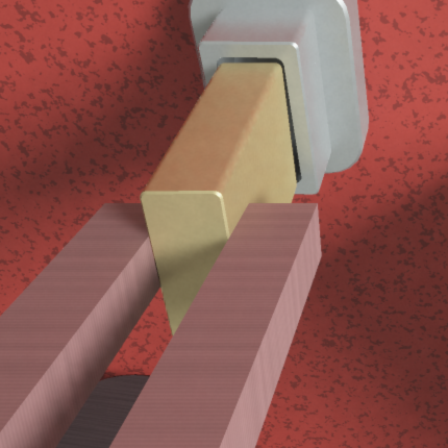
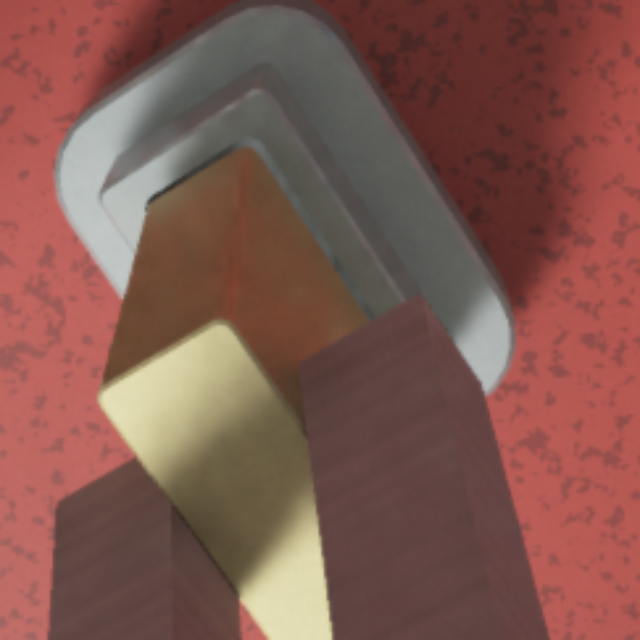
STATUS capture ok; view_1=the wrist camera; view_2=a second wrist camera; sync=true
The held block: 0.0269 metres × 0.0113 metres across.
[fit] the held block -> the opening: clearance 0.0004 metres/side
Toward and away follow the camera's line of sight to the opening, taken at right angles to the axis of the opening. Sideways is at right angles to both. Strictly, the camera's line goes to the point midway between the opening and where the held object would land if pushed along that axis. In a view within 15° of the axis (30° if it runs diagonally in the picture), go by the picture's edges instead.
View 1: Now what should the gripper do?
Swing the held block's rear end 4.7° further from the camera, pivoting on its tip. Then push it straight in.
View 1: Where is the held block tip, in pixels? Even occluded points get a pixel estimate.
x=259, y=128
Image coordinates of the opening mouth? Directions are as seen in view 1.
x=260, y=123
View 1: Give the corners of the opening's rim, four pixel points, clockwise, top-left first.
x=215, y=57, x=282, y=57, x=302, y=183, x=240, y=182
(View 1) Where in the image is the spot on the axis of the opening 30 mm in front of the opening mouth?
x=213, y=225
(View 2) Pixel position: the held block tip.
x=278, y=296
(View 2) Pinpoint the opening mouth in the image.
x=280, y=295
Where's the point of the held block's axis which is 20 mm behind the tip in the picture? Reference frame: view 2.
x=271, y=383
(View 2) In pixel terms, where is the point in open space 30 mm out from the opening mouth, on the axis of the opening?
x=269, y=401
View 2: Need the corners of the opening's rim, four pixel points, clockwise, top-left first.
x=137, y=204, x=253, y=130, x=421, y=385, x=306, y=453
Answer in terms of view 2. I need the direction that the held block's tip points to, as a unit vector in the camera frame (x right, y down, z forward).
[0.09, -0.42, 0.90]
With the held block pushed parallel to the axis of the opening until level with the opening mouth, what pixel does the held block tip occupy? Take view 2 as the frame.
x=279, y=293
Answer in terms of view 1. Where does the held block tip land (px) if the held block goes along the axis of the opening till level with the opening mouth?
x=261, y=124
